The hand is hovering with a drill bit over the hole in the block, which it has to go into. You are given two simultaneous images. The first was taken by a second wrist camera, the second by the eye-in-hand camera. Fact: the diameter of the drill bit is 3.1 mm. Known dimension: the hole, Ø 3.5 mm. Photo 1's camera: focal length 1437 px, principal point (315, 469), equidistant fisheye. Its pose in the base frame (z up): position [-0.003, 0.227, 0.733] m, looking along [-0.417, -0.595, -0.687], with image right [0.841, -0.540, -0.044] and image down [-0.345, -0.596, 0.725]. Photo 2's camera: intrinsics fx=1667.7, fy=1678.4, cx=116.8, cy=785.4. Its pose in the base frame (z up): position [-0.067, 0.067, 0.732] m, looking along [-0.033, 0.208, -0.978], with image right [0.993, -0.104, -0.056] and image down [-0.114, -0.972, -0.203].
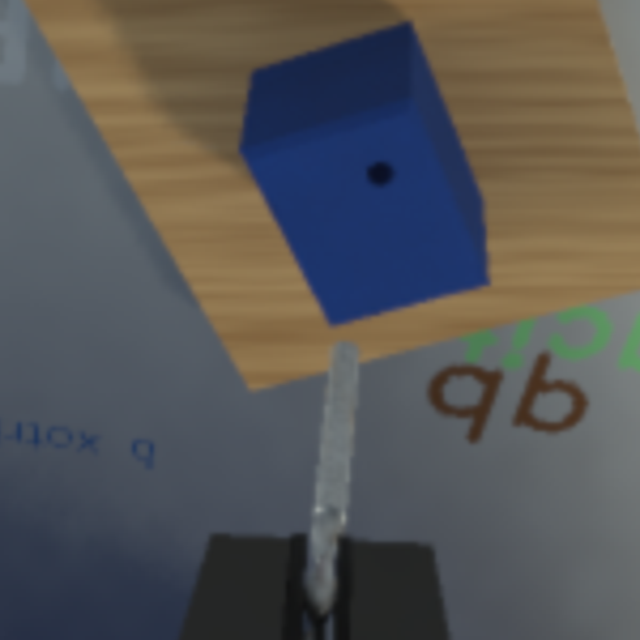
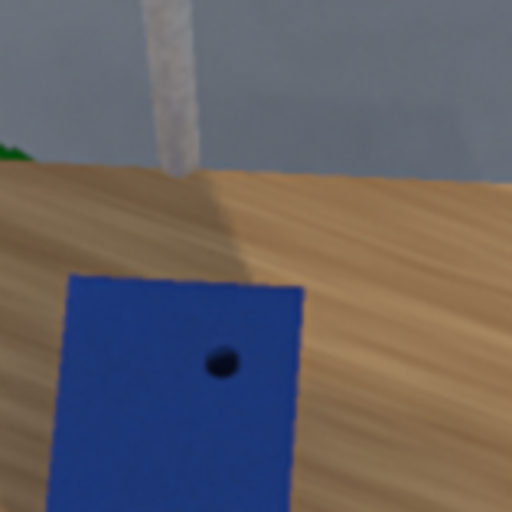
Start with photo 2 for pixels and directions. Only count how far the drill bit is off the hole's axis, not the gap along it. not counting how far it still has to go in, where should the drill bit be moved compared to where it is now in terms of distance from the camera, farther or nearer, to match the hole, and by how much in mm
nearer, 0.8 mm
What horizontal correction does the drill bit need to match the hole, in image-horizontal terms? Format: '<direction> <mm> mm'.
right 3.5 mm
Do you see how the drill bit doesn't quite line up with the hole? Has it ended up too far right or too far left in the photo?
It's ended up too far left.
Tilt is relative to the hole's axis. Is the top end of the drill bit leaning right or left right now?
Left
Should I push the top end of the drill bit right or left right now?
Right
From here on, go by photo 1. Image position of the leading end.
(345, 349)
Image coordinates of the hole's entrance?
(380, 174)
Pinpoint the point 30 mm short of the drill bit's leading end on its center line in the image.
(325, 560)
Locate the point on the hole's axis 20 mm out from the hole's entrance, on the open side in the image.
(378, 273)
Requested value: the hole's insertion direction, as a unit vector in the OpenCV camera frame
[0.04, -0.73, 0.69]
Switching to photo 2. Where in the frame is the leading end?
(179, 160)
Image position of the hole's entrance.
(222, 360)
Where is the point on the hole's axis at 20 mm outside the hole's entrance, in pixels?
(223, 252)
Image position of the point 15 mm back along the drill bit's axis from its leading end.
(168, 31)
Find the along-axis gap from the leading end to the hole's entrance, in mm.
32.4 mm
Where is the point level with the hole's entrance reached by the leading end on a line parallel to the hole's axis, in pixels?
(186, 353)
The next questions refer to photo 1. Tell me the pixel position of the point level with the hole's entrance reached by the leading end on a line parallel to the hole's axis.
(352, 179)
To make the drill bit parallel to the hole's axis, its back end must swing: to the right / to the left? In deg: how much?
right, 2°
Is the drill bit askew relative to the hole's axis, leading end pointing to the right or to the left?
right
